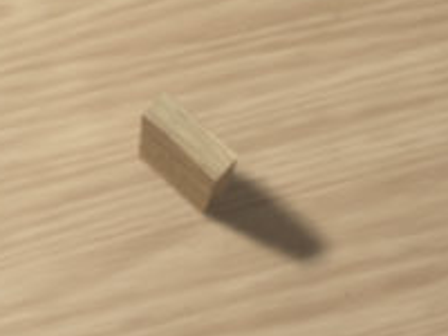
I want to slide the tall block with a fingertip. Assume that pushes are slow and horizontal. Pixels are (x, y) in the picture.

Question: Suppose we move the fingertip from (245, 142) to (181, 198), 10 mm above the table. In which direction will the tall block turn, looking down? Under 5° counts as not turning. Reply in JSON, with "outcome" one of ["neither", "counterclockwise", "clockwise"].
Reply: {"outcome": "clockwise"}
